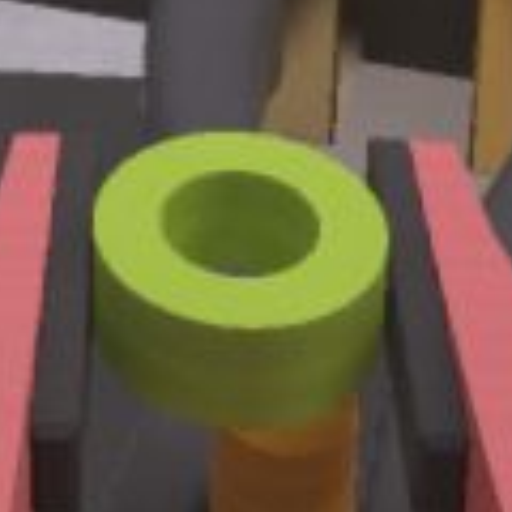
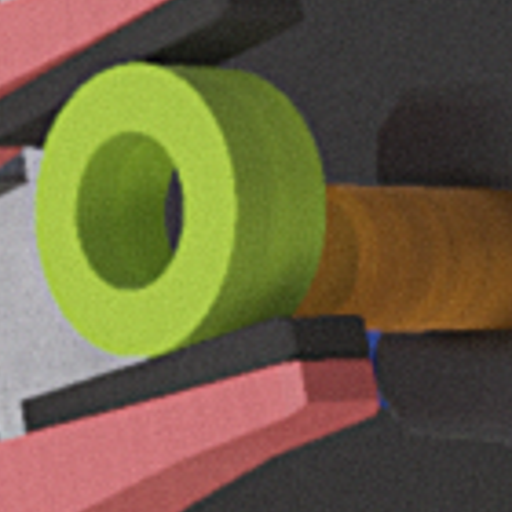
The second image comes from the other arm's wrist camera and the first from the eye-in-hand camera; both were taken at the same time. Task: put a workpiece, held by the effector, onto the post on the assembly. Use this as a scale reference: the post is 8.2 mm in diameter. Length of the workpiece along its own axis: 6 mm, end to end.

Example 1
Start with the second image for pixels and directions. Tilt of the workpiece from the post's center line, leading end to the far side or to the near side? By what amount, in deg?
1.9° to the far side

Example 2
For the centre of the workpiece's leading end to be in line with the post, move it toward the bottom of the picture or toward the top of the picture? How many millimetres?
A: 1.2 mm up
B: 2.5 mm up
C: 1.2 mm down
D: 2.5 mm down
D

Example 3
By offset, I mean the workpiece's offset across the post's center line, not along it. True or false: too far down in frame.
False

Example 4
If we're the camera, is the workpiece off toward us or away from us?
away from us

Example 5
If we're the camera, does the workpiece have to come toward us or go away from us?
toward us
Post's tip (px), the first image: [285, 385]
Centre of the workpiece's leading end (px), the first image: [235, 321]
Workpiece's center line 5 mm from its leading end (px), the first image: [238, 244]
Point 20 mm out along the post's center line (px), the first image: [293, 80]
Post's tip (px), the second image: [311, 258]
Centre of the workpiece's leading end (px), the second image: [219, 211]
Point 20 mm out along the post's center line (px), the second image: [12, 256]
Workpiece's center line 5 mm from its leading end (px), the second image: [148, 211]
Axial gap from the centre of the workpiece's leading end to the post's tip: 5.1 mm
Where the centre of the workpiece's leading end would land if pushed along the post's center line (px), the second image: [291, 213]
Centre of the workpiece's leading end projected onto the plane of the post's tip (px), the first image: [234, 396]

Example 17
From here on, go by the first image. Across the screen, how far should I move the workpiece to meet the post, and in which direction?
2.8 mm to the right

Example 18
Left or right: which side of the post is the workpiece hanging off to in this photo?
left

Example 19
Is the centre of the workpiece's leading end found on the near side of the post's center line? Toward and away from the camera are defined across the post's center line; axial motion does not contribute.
Yes

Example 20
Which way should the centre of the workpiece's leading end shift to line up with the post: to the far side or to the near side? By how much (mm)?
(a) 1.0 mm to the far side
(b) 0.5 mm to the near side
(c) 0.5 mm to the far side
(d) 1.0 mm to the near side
a
